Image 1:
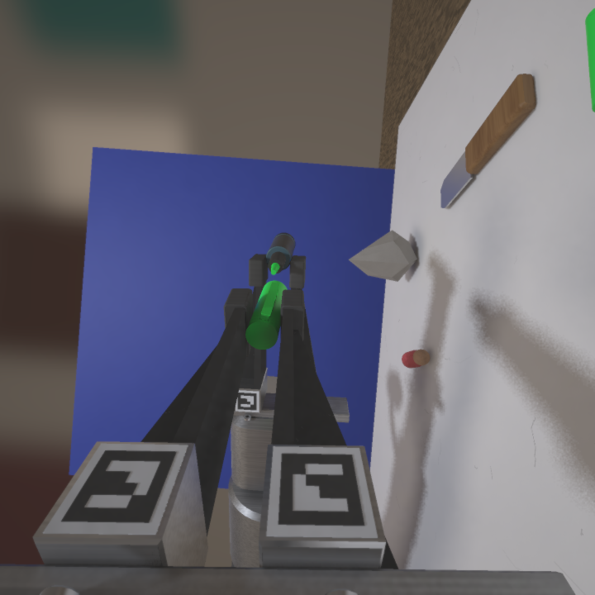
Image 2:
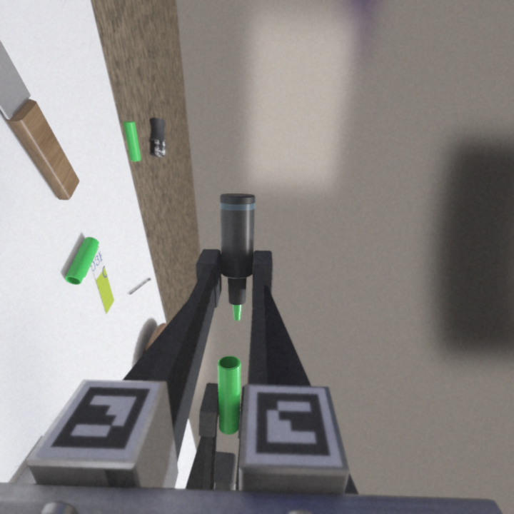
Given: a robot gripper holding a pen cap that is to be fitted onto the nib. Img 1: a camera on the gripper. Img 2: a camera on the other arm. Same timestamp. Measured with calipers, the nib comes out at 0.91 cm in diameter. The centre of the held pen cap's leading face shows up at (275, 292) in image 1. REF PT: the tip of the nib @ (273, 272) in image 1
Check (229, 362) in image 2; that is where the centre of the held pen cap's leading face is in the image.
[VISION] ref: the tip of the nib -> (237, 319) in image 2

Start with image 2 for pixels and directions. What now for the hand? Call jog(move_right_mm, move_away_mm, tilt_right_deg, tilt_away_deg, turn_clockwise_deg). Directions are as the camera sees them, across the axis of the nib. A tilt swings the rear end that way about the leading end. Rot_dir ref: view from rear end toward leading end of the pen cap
jog(3.9, 0.8, 0, 0, 0)
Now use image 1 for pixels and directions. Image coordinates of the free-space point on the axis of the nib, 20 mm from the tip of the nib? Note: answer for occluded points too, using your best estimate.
(268, 286)
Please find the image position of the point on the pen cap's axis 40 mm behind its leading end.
(262, 334)
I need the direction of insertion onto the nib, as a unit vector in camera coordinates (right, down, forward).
[0.06, -0.39, 0.92]
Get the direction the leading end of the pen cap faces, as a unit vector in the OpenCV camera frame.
[0.06, -0.39, 0.92]
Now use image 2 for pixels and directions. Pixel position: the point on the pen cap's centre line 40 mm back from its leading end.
(229, 424)
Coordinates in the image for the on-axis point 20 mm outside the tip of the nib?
(236, 354)
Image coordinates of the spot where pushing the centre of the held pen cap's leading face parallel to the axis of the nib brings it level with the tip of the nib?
(229, 320)
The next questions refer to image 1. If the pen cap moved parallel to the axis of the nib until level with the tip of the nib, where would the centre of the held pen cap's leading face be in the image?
(280, 274)
